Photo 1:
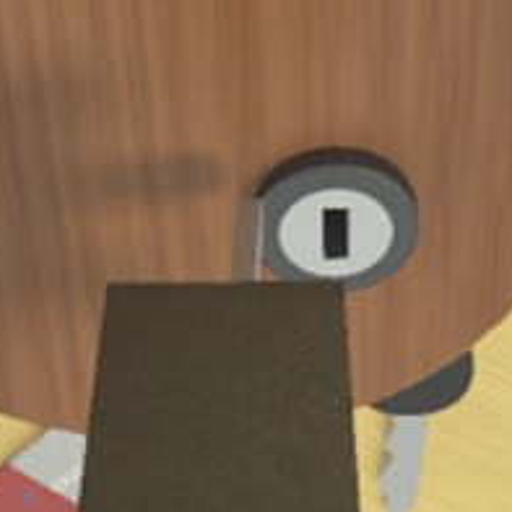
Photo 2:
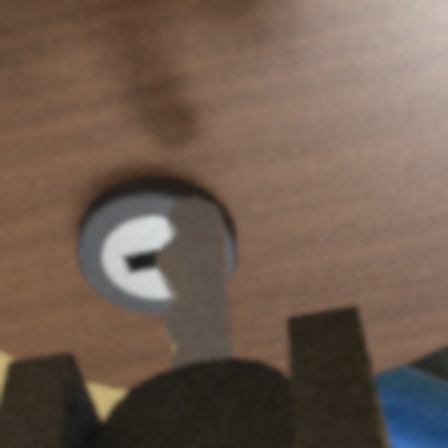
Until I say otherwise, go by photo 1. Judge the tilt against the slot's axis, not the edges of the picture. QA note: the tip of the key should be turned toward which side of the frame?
Left

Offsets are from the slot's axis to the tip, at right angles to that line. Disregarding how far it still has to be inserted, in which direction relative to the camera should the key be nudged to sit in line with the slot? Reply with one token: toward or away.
away

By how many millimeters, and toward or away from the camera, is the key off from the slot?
7.0 mm toward the camera.

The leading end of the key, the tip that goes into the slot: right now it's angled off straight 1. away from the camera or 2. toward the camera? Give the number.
1

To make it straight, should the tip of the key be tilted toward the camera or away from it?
The tip should be tilted 4° toward the camera.

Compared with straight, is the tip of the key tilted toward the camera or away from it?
The tip is tilted 4° away from the camera.

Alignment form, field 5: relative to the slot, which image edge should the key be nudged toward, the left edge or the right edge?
Right edge

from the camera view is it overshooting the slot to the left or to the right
to the left
